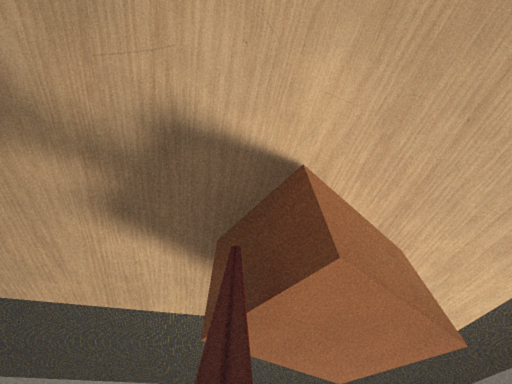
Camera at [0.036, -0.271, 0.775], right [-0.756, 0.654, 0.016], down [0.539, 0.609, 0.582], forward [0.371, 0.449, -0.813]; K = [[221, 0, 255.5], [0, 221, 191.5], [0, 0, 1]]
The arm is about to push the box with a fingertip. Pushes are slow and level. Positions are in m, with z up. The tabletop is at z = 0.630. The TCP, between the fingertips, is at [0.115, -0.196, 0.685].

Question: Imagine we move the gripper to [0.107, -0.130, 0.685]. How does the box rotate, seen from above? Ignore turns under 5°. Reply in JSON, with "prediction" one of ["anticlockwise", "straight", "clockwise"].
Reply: {"prediction": "straight"}

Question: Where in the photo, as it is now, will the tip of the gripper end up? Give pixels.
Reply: [306, 288]

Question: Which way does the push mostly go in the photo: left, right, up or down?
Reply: right

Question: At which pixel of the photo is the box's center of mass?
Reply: [323, 285]

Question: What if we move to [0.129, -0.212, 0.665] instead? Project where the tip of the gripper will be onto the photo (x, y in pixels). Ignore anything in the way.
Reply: [206, 224]

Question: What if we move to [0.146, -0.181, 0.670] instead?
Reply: [221, 261]

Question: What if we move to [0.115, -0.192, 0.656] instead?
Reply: [242, 220]

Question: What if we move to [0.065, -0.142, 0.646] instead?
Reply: [333, 214]

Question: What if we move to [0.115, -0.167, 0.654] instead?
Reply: [264, 236]

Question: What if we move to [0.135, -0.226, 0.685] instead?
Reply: [176, 238]
